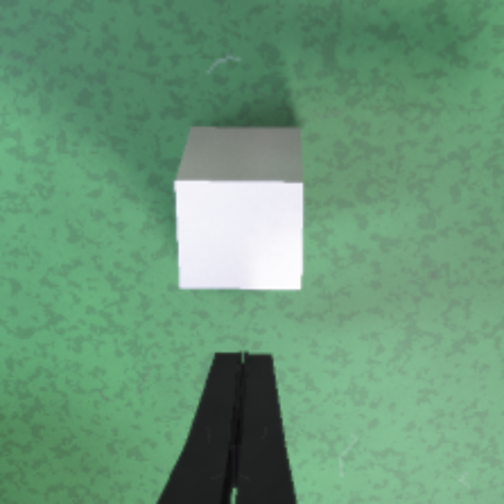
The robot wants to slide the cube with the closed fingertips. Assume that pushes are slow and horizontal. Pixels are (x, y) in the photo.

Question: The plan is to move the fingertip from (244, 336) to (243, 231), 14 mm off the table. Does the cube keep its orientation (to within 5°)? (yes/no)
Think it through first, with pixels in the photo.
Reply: In the photo, it goes mostly up.
The center of mass is at (243, 204). Projected to the push's height, it's at (242, 208).
The push's line passes through the center of mass.
Pushing up, through the center of mass, slides it with almost no turn.
Answer: yes
